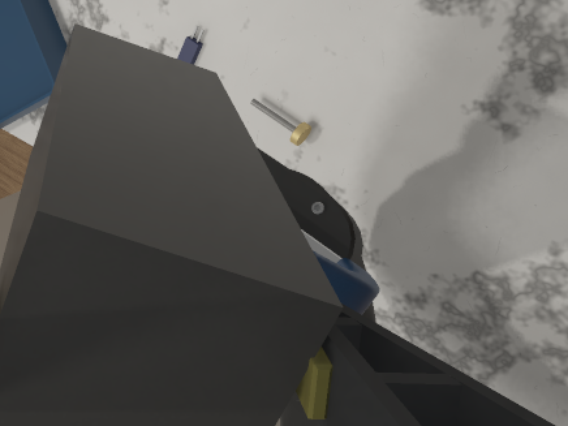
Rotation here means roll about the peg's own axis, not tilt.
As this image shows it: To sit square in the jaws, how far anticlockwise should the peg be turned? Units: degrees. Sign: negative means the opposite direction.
18

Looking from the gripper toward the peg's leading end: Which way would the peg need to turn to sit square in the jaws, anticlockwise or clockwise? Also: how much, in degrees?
anticlockwise, 18°

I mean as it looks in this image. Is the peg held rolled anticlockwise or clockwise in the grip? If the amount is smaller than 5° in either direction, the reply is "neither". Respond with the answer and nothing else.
clockwise
